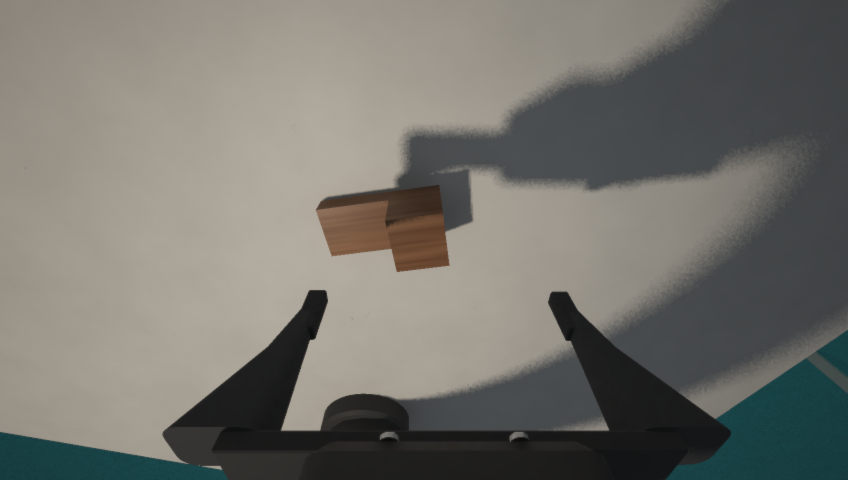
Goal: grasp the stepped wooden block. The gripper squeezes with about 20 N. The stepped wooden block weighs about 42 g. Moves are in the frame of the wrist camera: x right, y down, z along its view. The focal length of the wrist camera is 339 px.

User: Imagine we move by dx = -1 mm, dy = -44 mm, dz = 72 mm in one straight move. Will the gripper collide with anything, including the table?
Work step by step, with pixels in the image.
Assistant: Path of the gripper's tip: (438, 296) to (432, 213)
Height above the table: 87 mm to 2 mm
After 74 mm, a finger hits the stepped wooden block at (341, 215).
Answer: Yes.

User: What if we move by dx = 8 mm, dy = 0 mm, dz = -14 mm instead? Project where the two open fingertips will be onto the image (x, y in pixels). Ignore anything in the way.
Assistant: (337, 301) and (580, 302)

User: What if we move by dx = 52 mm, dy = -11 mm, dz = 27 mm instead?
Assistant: (437, 266) and (625, 268)
